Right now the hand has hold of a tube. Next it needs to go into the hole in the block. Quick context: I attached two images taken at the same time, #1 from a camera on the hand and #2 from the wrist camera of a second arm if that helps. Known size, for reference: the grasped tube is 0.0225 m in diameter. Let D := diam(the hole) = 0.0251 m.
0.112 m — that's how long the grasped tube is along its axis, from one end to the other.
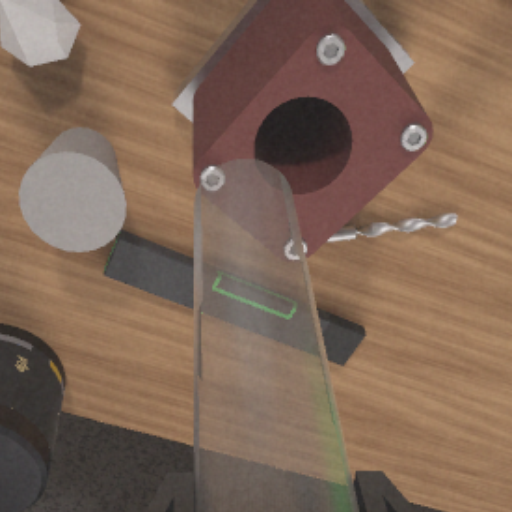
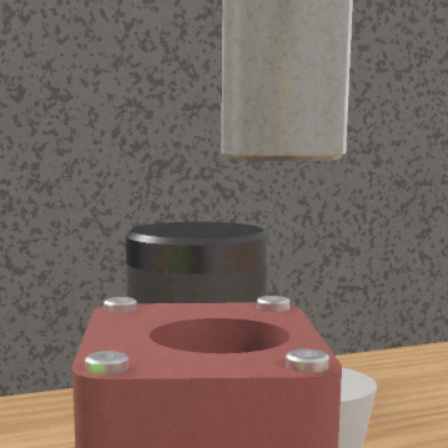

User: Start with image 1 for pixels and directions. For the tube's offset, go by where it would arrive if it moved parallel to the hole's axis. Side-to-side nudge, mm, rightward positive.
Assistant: 16.3 mm

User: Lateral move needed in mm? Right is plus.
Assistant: 16.3 mm

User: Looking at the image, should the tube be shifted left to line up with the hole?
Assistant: No
